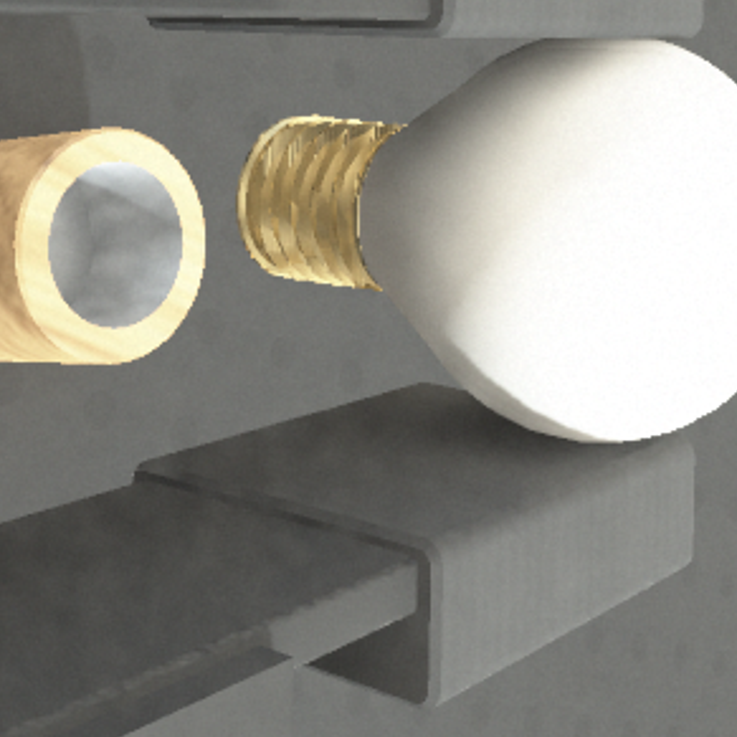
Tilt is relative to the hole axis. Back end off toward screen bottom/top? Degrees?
Toward screen bottom, 8°
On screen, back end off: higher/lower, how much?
Lower, 8°
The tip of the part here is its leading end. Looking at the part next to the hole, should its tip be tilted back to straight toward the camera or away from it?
Its tip should be tilted back away from the camera.
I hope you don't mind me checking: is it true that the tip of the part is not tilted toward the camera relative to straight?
No
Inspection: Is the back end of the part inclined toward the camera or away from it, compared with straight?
The back end is inclined 2° away from the camera.
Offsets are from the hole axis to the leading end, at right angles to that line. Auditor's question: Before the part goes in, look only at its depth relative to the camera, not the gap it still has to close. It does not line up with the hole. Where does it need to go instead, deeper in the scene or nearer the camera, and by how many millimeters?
Nearer the camera, 1.6 mm
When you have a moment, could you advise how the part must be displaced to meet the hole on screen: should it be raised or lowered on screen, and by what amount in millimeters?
Lowered, 3.5 mm
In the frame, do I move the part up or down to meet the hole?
down
